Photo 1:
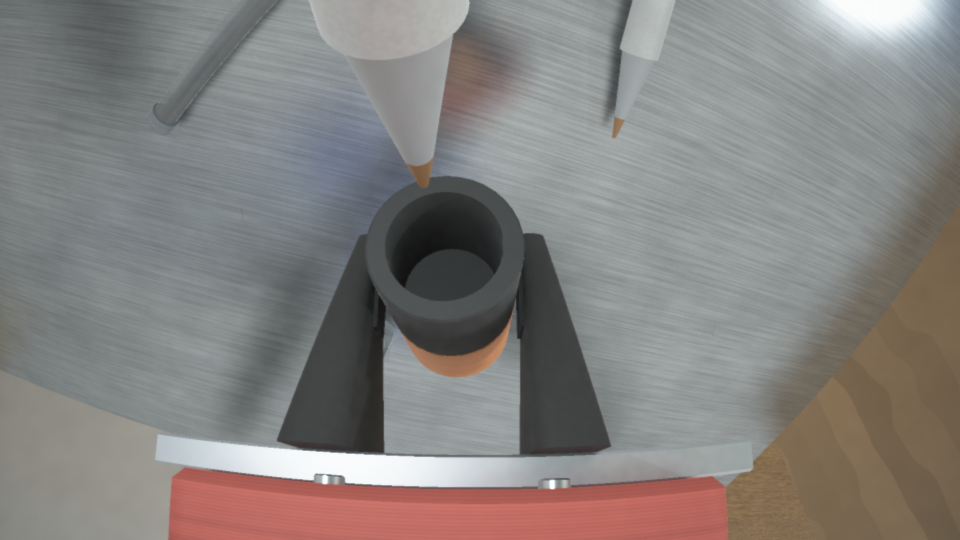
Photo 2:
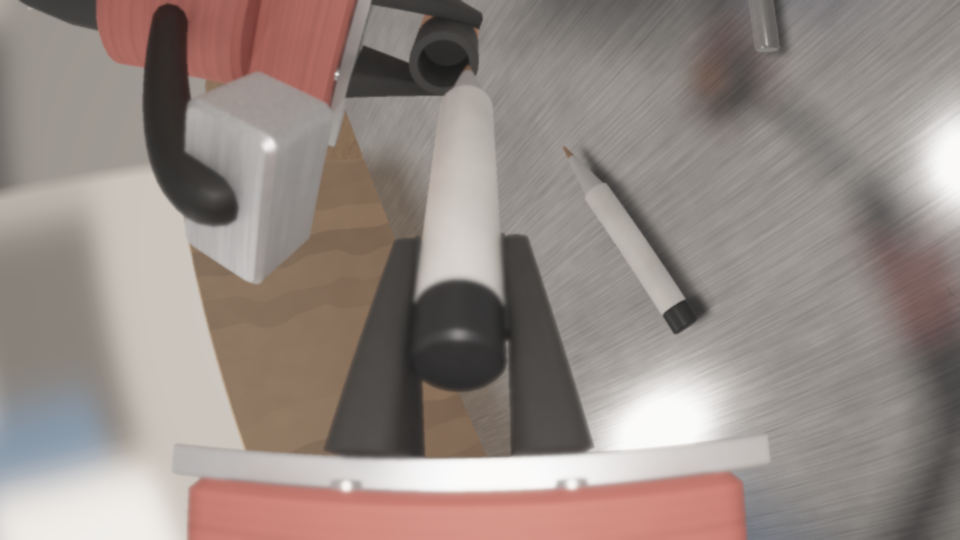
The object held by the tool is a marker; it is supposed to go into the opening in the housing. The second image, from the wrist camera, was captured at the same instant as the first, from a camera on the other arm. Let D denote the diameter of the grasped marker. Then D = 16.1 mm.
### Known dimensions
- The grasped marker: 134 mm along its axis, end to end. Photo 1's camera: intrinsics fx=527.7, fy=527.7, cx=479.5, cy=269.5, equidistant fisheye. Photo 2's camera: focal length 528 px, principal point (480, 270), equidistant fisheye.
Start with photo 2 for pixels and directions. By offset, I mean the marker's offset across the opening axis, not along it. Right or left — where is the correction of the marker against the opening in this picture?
Left
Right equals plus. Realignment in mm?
-9.2 mm
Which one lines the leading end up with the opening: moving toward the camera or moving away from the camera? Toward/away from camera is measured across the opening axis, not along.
away
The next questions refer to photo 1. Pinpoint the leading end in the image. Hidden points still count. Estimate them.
(423, 184)
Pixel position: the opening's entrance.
(443, 244)
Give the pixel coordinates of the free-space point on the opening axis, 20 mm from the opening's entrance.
(434, 181)
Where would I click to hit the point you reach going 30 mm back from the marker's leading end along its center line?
(400, 54)
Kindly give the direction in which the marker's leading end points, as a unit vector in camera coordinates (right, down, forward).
[0.00, 0.36, 0.93]
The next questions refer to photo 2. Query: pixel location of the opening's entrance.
(443, 63)
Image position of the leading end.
(468, 67)
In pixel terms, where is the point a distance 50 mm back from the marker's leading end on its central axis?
(465, 127)
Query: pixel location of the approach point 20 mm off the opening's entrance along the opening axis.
(440, 83)
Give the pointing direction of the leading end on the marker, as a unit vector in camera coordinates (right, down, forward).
[-0.01, -0.67, 0.74]
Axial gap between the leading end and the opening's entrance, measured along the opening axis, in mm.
4.6 mm
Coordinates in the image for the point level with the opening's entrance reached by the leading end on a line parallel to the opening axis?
(468, 63)
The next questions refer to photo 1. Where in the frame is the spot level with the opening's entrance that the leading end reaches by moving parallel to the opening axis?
(426, 197)
